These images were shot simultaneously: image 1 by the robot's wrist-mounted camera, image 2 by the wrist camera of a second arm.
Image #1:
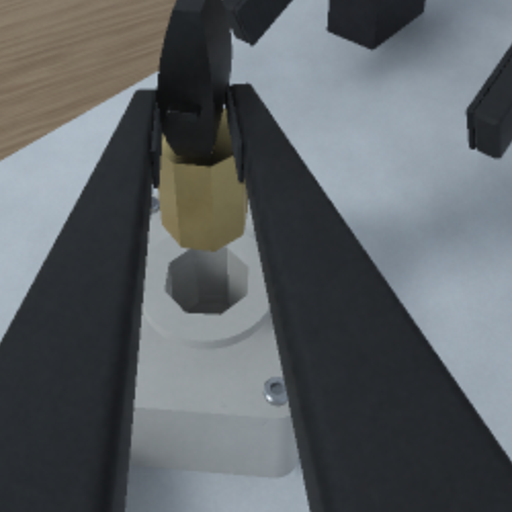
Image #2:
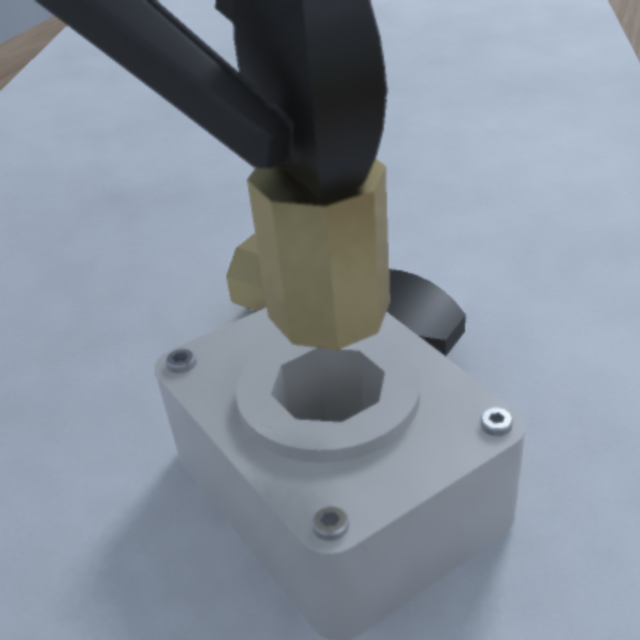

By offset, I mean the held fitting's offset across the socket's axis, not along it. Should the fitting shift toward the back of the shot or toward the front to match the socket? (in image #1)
Toward the front
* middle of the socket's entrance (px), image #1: (207, 278)
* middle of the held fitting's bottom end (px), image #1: (205, 219)
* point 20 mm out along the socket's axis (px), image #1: (203, 222)
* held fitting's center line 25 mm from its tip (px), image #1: (200, 139)
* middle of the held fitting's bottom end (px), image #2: (330, 314)
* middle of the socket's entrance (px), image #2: (328, 383)
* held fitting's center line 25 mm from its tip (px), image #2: (317, 181)
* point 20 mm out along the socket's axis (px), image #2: (320, 296)
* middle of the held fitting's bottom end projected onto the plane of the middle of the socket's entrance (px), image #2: (337, 391)
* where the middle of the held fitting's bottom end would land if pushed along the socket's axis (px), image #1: (208, 269)
